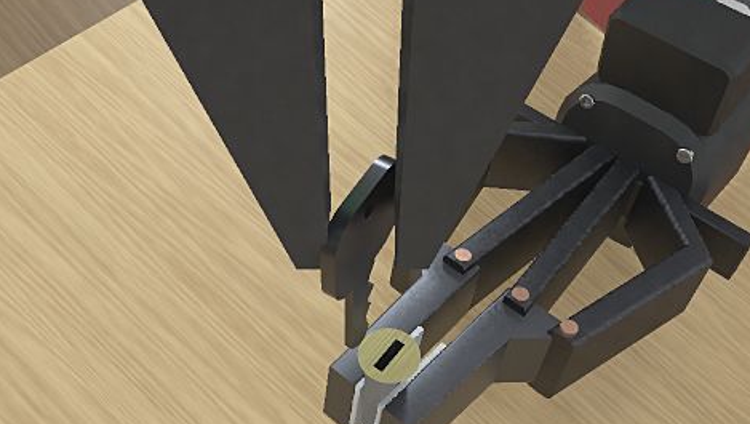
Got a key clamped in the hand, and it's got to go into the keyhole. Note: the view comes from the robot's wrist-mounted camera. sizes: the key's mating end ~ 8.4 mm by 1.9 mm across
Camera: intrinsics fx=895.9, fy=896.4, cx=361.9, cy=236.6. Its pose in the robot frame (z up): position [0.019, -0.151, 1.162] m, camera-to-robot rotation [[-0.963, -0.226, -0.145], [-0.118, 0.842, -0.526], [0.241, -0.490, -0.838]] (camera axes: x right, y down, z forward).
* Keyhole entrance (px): [389, 355]
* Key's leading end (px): [358, 339]
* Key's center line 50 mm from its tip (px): [363, 193]
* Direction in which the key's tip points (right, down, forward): [-0.02, 0.59, 0.81]
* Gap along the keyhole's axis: 12.1 mm
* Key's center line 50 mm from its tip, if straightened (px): [367, 187]
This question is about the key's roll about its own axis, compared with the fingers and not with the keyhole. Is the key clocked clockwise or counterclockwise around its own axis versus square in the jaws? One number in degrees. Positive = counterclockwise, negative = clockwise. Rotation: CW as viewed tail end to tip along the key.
-31
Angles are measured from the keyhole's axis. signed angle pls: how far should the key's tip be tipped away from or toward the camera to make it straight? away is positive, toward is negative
-2°
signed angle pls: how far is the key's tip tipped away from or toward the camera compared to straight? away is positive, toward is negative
+2°
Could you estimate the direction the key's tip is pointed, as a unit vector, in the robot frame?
[-0.23, 0.07, -0.97]
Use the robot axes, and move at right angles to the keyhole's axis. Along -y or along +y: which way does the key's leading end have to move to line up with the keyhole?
-y
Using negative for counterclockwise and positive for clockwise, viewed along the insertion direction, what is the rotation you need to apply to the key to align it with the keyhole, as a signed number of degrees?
+6°
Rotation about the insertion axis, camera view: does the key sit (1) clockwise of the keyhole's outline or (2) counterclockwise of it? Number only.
2
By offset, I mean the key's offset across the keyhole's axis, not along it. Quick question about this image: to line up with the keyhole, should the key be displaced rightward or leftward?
It should be displaced rightward.
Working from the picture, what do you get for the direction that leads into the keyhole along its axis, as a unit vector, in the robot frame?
[-0.22, 0.10, -0.97]
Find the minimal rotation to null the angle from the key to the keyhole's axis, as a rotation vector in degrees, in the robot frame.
[2, -1, 0]
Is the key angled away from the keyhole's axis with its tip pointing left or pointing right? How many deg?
Right, 1°
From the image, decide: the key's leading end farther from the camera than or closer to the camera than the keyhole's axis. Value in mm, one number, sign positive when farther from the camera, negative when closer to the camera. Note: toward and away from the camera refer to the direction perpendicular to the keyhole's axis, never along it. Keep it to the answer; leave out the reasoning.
-3.8
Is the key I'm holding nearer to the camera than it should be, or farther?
It's nearer than it should be.
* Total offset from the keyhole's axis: 8.1 mm
